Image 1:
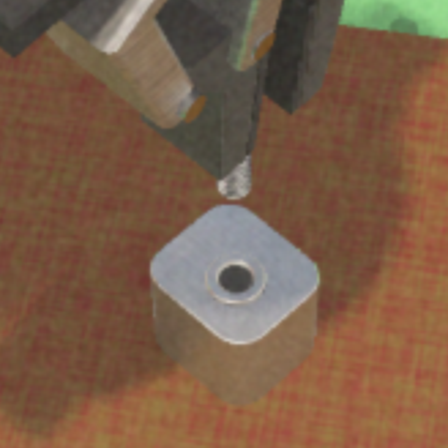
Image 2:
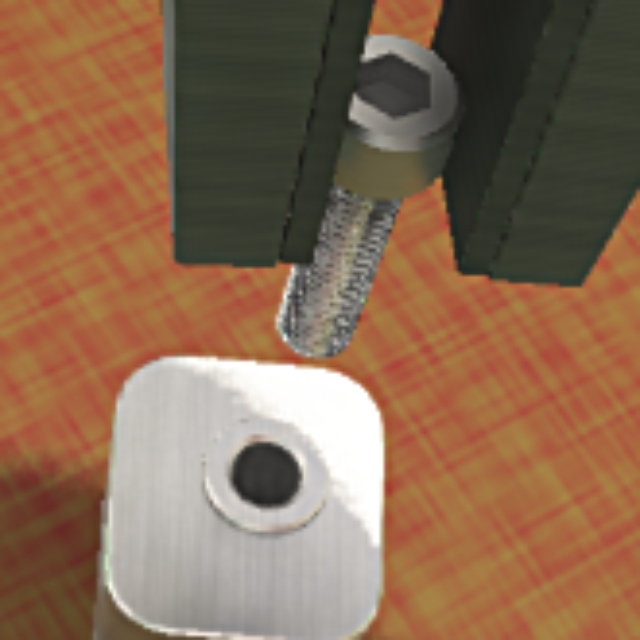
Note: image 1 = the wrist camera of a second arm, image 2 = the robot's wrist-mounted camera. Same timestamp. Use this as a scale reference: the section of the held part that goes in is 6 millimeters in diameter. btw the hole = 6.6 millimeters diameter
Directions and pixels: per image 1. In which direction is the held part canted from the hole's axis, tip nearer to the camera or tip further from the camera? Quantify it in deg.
0.0 degrees
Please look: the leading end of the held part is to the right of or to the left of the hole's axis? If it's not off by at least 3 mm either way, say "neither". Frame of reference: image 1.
neither
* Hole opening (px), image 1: (235, 277)
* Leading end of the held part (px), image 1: (234, 186)
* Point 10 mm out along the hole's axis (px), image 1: (235, 246)
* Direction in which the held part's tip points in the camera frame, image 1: [0.01, 0.45, 0.89]
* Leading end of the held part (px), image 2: (315, 327)
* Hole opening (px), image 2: (267, 471)
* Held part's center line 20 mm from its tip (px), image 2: (363, 177)
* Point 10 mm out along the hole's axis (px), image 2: (283, 421)
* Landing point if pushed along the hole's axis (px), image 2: (265, 477)
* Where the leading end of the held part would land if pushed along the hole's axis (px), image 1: (234, 274)
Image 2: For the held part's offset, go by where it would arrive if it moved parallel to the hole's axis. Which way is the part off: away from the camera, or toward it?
toward
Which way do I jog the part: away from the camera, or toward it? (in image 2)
away
